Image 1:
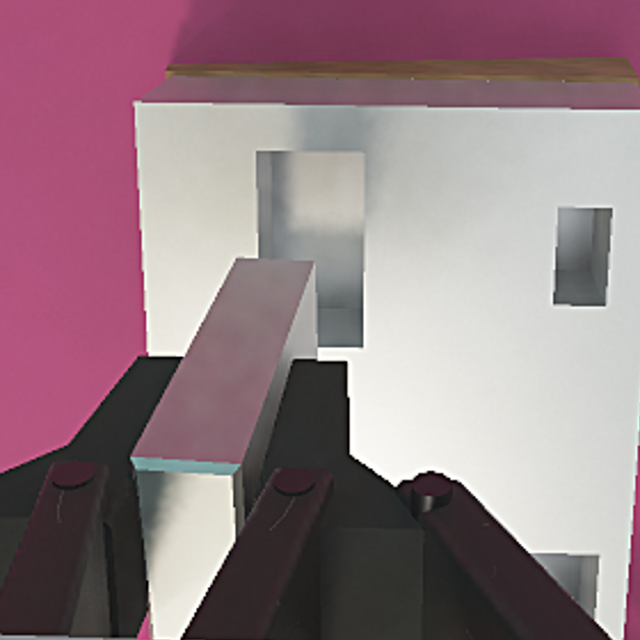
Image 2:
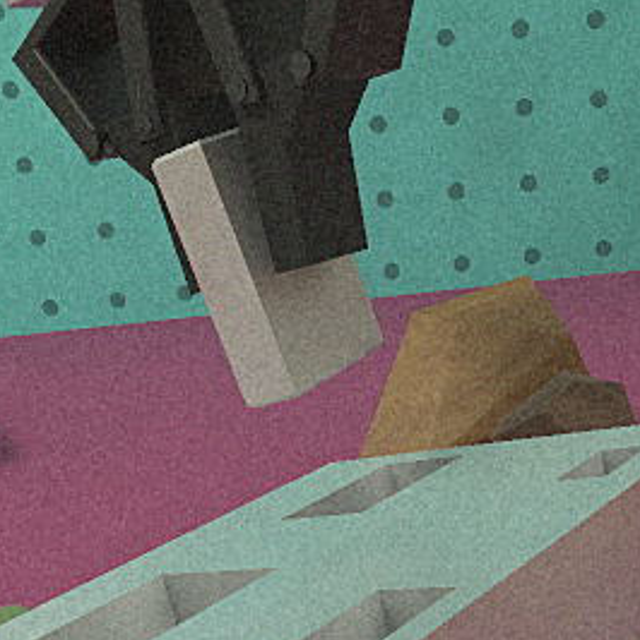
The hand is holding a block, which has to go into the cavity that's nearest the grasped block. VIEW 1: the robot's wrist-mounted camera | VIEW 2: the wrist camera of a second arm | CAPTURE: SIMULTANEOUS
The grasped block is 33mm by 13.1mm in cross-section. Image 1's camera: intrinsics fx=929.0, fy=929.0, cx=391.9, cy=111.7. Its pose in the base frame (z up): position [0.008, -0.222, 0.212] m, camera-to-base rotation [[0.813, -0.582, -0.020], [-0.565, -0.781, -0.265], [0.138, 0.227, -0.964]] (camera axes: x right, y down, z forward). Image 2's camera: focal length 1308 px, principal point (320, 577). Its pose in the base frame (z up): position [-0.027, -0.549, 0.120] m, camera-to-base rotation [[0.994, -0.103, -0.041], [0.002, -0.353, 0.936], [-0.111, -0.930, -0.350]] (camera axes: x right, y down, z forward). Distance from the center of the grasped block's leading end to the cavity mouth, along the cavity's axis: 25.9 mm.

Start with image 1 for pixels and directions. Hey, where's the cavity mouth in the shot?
(311, 251)
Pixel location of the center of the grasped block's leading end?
(280, 342)
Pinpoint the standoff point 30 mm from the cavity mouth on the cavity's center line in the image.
(289, 319)
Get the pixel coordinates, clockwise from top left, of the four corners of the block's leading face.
(243, 259), (310, 263), (315, 421), (252, 417)
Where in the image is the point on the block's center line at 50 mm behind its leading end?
(194, 575)
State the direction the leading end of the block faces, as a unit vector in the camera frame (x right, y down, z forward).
[0.09, -0.33, 0.94]
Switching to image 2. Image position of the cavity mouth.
(374, 486)
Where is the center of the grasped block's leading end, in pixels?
(319, 376)
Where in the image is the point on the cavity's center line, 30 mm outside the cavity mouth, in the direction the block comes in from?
(339, 348)
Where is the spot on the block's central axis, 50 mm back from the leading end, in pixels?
(227, 135)
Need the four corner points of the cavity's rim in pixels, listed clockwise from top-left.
(279, 520), (386, 464), (463, 455), (360, 512)
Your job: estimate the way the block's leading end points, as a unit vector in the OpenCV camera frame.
[0.35, 0.89, 0.28]
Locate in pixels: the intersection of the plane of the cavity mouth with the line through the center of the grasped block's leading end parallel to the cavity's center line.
(349, 496)
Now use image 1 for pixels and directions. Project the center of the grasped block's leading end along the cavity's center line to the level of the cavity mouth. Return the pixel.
(300, 281)
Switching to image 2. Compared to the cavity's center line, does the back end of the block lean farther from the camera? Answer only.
no
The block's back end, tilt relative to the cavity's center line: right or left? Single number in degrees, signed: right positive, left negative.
-6
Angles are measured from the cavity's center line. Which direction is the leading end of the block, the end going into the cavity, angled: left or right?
right
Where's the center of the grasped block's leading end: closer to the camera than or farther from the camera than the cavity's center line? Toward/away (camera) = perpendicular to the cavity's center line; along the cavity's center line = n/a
closer
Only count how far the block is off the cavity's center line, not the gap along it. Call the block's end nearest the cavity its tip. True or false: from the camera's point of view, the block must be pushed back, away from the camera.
True
